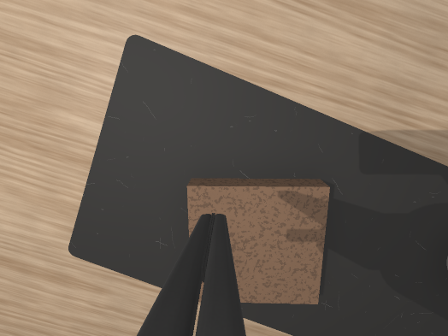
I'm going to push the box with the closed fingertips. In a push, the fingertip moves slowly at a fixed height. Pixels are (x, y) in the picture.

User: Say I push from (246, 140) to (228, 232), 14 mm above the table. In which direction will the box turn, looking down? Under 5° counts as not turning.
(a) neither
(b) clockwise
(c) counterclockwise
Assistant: c
